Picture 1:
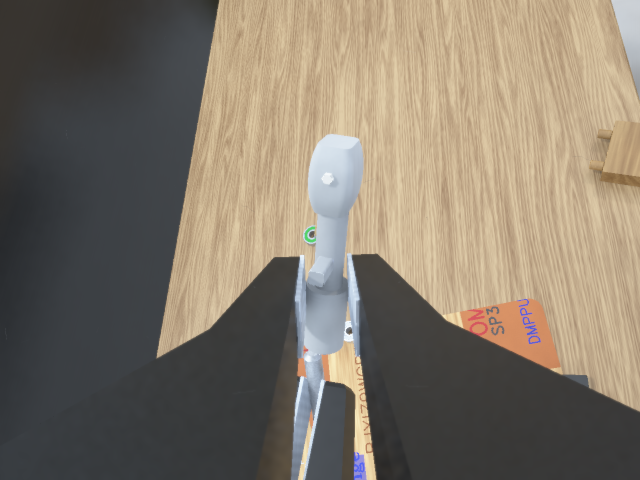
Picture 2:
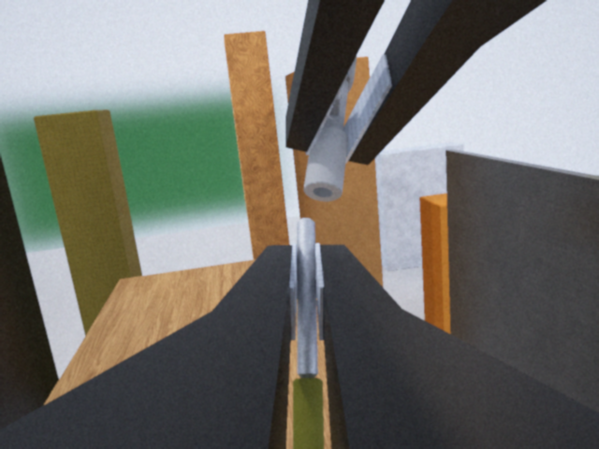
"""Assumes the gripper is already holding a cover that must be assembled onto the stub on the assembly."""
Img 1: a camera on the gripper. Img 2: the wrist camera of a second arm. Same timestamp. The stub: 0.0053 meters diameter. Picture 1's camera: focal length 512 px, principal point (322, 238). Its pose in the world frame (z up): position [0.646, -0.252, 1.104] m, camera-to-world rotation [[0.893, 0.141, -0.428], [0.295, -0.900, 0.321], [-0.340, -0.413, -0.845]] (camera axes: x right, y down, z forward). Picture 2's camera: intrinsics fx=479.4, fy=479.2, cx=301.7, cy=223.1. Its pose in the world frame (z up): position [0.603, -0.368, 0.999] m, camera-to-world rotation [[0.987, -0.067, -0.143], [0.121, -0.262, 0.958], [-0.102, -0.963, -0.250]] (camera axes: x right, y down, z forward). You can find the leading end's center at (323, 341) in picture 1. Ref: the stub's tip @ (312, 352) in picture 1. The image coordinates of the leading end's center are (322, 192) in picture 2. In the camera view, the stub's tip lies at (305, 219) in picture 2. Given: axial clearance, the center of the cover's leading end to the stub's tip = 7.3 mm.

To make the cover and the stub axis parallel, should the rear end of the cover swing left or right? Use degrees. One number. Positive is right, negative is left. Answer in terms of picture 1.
-9
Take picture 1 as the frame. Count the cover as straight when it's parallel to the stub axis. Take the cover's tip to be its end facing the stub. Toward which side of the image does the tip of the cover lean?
Left
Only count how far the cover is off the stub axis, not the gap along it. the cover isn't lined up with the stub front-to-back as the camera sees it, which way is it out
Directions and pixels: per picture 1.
forward, toward the camera
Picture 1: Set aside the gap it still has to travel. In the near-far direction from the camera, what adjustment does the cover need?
Move it farther from the camera.
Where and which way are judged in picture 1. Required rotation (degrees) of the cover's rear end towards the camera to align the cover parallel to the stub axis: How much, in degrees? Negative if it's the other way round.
0
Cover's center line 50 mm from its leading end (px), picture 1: (336, 170)
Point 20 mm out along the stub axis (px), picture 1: (304, 296)
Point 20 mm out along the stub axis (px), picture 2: (304, 158)
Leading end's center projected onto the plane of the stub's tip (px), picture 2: (323, 215)
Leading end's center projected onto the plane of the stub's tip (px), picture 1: (325, 361)
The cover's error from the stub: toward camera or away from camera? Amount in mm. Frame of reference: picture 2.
Toward camera, 2.6 mm.
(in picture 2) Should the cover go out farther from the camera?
Yes
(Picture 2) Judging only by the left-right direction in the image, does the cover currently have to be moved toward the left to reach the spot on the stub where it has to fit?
Yes
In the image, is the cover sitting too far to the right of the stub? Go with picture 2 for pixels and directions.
Yes
